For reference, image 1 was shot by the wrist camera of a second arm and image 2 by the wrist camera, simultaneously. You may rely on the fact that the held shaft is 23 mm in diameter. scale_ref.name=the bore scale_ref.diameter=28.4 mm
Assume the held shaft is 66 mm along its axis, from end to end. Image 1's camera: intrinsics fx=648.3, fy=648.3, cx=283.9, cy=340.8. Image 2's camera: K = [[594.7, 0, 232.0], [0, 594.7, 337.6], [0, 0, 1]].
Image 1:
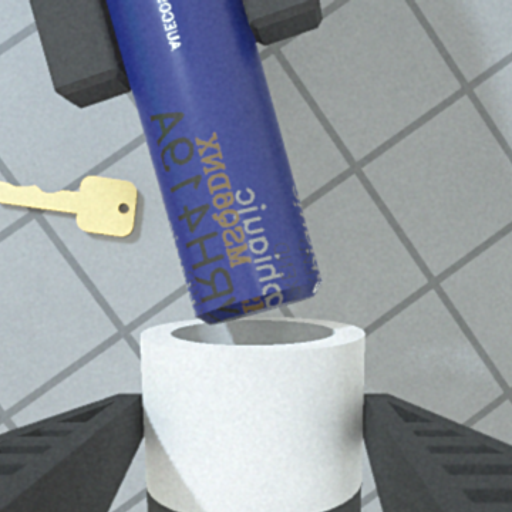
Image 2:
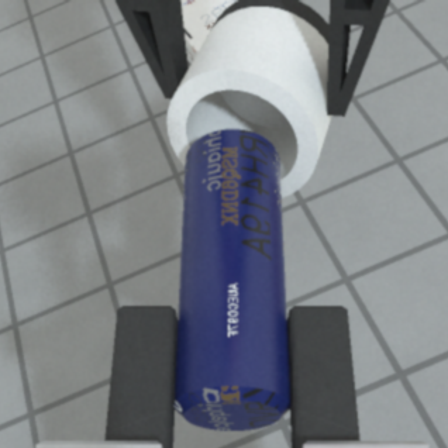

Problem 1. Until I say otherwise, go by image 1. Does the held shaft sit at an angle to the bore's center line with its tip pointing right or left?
Right
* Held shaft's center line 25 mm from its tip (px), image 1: [223, 172]
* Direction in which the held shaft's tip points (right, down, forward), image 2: [0.00, -0.90, 0.44]
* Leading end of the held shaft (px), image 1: [262, 310]
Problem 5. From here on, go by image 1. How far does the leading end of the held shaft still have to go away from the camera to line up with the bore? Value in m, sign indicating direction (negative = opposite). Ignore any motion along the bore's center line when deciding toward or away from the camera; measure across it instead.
-0.0022
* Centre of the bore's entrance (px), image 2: [241, 142]
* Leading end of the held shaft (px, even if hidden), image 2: [232, 157]
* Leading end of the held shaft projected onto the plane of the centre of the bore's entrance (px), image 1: [262, 329]
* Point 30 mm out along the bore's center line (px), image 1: [252, 151]
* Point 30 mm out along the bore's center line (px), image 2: [203, 230]
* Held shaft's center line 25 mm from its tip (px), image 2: [232, 242]
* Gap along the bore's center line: 0.0033 m
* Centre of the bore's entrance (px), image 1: [253, 331]
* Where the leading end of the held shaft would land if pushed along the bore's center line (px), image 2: [236, 149]
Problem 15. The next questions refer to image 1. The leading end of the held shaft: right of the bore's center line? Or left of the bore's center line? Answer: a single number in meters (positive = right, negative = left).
+0.0015
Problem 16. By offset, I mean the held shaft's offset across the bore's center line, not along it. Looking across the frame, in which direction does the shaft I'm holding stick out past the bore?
To the right.
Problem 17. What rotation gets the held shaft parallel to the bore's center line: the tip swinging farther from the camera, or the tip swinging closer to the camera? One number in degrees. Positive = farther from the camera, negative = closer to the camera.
+9
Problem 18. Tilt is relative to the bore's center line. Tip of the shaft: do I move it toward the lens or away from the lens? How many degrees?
Away from the lens, 9°
